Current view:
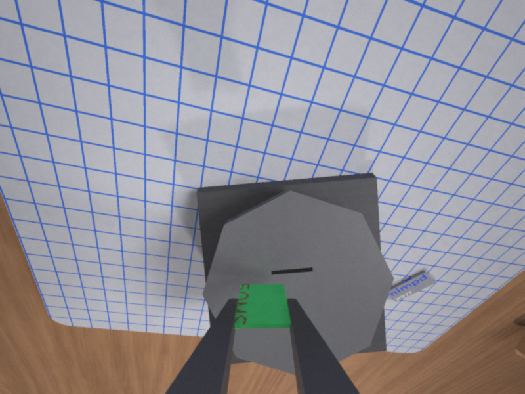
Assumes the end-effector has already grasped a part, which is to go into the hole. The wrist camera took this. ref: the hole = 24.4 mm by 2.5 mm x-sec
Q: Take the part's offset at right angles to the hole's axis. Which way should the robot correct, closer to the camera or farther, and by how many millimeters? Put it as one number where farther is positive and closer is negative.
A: -2 mm
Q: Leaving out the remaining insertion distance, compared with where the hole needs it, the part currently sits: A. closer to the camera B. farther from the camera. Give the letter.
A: B
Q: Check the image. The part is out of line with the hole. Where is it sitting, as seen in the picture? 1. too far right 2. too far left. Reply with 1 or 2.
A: 2
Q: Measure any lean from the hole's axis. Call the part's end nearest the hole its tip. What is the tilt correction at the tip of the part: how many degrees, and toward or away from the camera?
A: 7° away from the camera
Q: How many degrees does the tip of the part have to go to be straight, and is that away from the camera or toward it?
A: 7°, away from the camera
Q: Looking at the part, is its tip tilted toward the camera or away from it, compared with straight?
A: toward
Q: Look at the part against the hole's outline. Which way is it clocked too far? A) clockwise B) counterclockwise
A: A
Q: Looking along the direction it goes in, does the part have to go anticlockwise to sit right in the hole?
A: Yes
